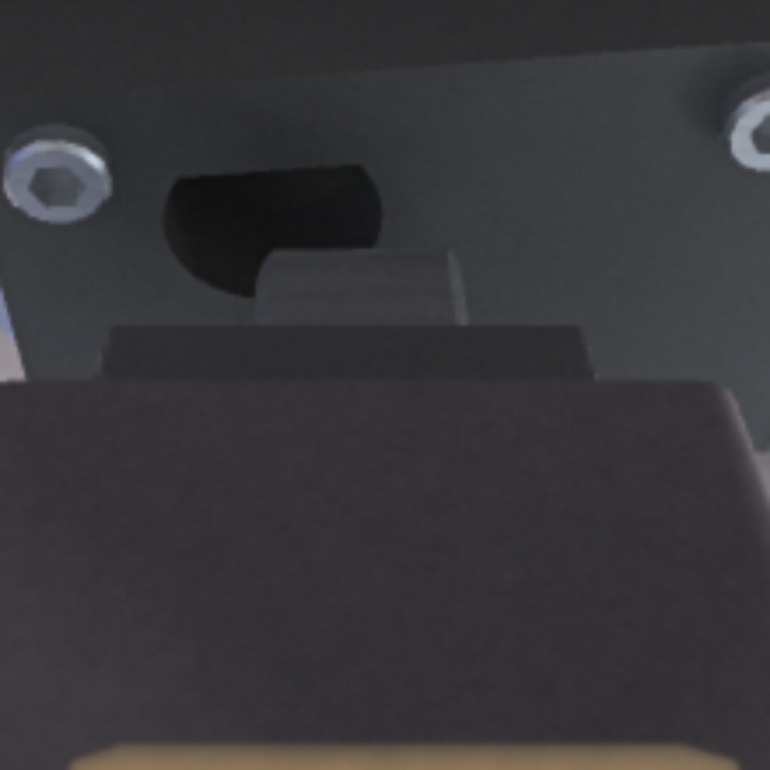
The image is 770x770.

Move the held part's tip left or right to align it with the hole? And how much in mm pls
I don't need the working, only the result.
5.1 mm left
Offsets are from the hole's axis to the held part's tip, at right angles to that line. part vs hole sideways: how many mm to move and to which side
5.1 mm, left
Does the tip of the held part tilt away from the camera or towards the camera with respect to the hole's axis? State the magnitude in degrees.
1° away
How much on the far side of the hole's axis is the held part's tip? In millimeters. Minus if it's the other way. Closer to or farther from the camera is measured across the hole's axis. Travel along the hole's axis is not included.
2.2
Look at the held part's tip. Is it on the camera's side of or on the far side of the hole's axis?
far side
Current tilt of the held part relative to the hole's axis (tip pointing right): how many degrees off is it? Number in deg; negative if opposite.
2
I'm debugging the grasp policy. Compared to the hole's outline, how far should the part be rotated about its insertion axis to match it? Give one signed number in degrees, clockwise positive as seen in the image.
-3°
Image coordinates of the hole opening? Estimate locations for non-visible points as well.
(273, 221)
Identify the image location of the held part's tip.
(359, 293)
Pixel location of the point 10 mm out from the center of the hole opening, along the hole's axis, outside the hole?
(279, 333)
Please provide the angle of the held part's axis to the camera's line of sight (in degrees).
44
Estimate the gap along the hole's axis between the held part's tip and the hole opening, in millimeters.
4.9
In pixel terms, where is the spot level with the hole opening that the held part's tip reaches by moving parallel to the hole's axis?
(353, 239)
